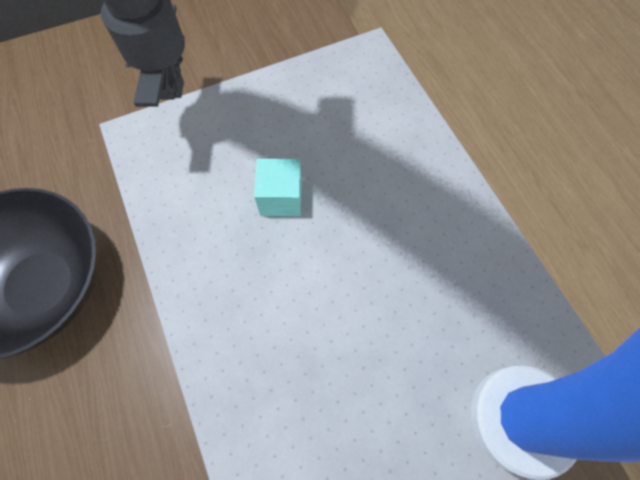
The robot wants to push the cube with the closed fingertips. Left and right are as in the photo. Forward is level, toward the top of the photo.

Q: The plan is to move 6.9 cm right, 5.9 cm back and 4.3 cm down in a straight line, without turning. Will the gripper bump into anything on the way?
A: No.
